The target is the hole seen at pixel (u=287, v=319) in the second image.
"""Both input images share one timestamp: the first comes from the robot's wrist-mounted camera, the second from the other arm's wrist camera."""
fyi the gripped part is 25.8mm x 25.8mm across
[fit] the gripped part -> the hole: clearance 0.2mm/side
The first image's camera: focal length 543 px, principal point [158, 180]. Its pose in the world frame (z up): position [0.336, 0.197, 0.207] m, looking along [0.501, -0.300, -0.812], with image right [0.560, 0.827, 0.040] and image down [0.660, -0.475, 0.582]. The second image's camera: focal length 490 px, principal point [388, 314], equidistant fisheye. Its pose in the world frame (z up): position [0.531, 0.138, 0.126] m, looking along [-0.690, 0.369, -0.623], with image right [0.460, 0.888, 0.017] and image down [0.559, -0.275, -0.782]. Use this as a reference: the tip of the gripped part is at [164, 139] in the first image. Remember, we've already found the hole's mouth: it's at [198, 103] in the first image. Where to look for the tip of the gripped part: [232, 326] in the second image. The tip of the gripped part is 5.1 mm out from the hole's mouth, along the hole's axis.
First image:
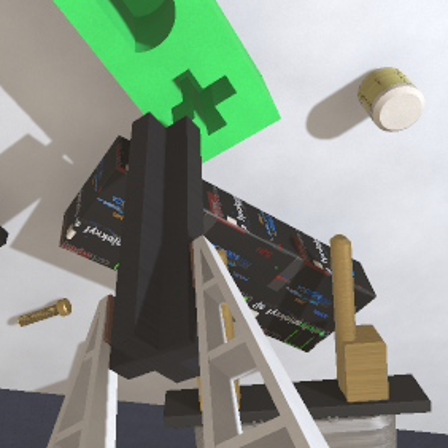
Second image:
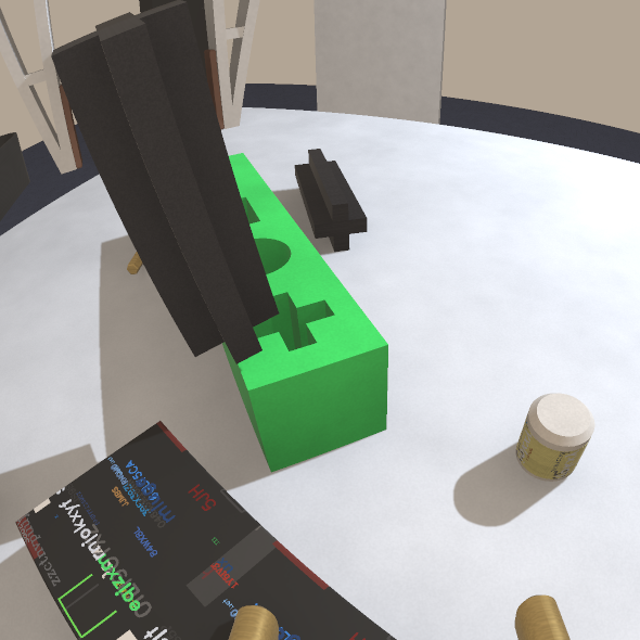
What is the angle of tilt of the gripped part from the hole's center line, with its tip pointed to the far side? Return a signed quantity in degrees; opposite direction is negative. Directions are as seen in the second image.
+7
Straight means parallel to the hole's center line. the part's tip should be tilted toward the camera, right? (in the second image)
yes
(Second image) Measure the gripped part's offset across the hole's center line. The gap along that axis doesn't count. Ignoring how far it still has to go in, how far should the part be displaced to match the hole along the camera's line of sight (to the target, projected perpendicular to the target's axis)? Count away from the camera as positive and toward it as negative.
+4.9 mm
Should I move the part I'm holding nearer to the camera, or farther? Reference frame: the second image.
I should move it farther.
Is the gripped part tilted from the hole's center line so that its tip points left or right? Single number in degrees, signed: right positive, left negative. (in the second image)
+8
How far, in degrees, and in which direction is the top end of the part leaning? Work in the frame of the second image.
8° to the left
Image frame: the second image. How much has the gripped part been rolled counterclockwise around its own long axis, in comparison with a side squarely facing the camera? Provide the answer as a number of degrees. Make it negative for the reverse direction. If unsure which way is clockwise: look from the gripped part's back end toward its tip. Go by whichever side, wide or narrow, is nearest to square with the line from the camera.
+3
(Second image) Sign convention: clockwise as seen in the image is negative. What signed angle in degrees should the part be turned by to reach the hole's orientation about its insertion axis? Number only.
-5
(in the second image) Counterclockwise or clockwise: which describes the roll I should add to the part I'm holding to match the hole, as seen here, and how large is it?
Clockwise, 5°.
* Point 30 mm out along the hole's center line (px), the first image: [208, 149]
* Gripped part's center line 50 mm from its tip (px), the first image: [160, 253]
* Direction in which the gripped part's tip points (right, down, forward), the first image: [0.03, -0.72, 0.70]
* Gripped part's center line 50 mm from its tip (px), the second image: [166, 170]
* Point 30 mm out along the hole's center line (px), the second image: [276, 228]
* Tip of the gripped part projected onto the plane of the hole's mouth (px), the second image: [235, 340]
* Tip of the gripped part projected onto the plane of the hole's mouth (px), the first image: [163, 132]
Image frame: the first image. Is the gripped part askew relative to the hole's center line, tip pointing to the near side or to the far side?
Near side
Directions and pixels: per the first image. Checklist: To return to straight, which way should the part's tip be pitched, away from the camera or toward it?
The tip should be pitched 9° away from the camera.
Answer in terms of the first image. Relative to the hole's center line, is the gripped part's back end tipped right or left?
Left
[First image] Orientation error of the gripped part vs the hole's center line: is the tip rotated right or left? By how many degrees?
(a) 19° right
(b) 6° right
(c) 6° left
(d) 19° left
b
